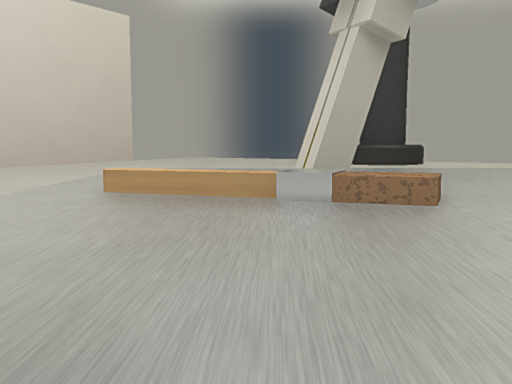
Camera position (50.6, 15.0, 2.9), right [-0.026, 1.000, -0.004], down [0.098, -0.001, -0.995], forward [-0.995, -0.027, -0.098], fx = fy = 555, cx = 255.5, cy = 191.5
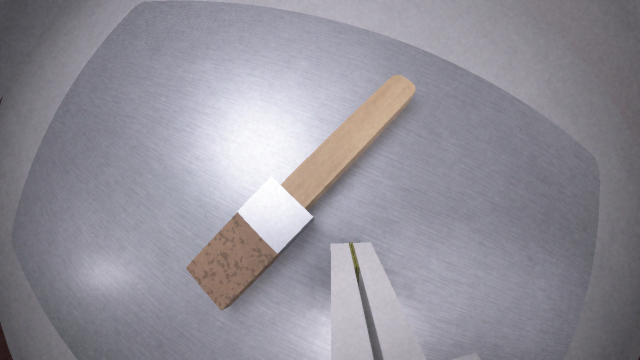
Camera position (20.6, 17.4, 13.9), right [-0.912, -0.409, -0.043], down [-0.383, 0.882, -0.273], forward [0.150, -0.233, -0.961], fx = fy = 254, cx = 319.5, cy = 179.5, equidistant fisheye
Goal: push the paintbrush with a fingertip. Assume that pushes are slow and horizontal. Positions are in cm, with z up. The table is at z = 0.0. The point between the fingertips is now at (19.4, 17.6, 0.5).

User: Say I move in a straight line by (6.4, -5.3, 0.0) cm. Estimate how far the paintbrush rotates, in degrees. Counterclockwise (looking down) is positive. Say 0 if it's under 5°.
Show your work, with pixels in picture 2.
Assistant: The push goes from (350, 262) to (285, 132).
In picture 2, it goes mostly up.
The center of mass is at (301, 191).
The push's line passes right of the center of mass.
Pushing up, right of the center of mass, turns it counterclockwise.
Answer: 19
